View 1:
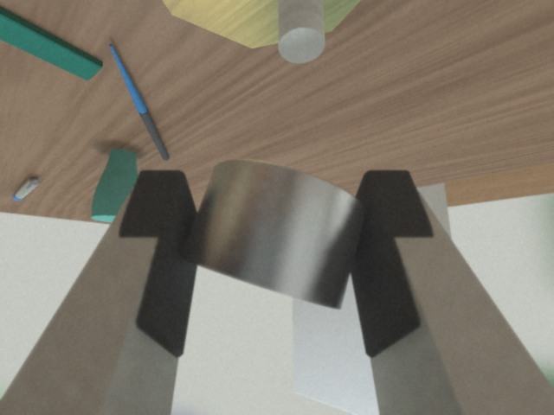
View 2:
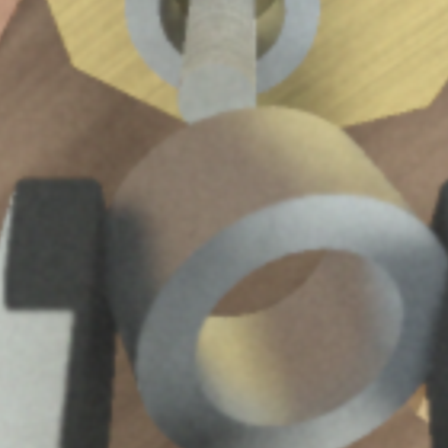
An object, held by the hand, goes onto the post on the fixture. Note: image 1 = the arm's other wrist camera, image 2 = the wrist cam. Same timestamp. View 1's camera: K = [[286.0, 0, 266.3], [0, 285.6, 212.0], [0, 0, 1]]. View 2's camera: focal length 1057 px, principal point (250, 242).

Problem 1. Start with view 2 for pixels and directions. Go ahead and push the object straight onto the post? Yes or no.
No. Tilt the object's rear end 17 deg left, pivoting on its leading end. Move the object 3 mm left. Then push it straight on.
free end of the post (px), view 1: (301, 46)
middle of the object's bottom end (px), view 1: (287, 194)
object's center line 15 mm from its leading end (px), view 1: (263, 271)
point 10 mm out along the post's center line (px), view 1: (302, 88)
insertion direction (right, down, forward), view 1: [0.00, -0.98, 0.21]
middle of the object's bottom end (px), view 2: (243, 239)
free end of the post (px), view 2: (216, 100)
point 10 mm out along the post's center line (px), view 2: (214, 138)
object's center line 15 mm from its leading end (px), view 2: (293, 328)
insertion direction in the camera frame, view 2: [0.00, -0.55, 0.84]
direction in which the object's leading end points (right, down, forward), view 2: [-0.30, -0.52, 0.80]
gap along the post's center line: 32 mm
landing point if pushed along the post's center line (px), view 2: (244, 97)
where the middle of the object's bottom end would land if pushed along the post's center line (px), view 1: (284, 48)
